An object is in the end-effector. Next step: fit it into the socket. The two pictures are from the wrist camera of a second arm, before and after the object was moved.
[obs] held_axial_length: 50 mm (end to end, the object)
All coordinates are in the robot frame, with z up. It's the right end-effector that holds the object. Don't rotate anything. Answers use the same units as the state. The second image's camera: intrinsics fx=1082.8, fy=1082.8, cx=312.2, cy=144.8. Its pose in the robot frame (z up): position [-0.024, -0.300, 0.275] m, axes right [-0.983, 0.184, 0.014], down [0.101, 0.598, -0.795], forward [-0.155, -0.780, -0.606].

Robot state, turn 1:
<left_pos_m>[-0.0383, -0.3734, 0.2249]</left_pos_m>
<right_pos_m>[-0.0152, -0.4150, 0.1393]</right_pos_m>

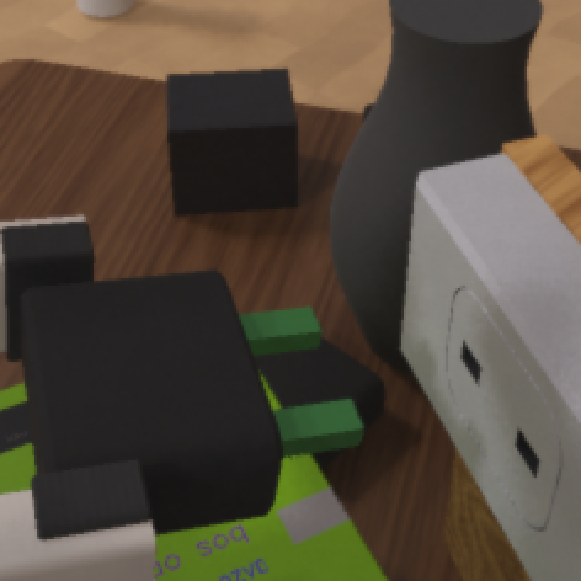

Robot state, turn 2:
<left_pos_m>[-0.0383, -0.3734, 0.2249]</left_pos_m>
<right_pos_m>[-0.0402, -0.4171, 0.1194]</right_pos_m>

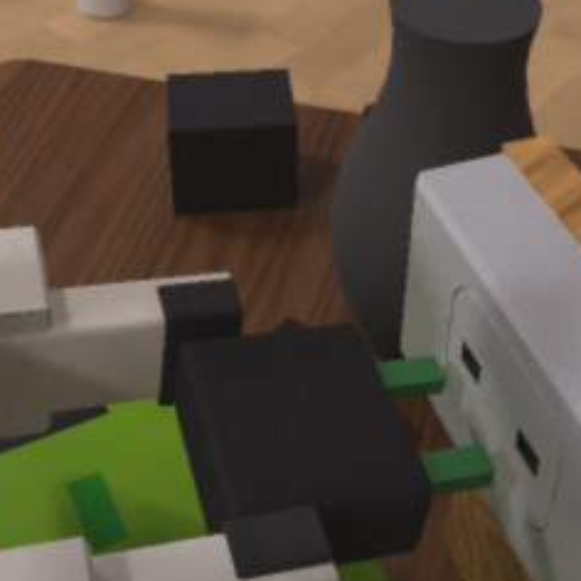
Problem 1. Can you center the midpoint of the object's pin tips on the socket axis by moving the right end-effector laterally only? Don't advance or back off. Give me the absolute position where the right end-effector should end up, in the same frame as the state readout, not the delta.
[-0.0405, -0.4151, 0.1227]
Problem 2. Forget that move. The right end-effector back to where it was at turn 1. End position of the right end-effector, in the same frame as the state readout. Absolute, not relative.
[-0.0152, -0.4150, 0.1393]
